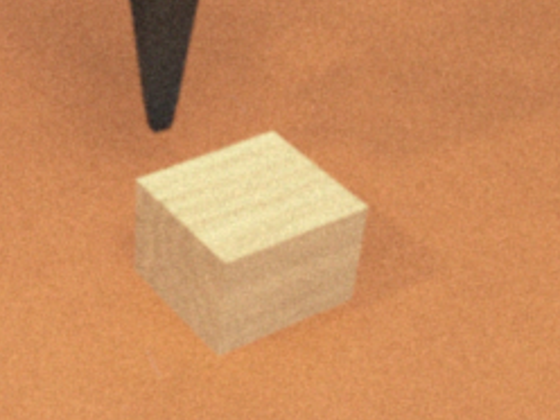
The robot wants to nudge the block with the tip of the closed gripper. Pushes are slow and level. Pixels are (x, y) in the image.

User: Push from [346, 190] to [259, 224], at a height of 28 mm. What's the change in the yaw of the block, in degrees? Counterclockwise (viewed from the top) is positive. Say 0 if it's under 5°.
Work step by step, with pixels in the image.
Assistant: In the image, it goes mostly left.
The center of mass is at [246, 240]. Projected to the push's height, it's at [247, 229].
The push's line passes through the center of mass.
Pushing left, through the center of mass, slides it with almost no turn.
Answer: 0
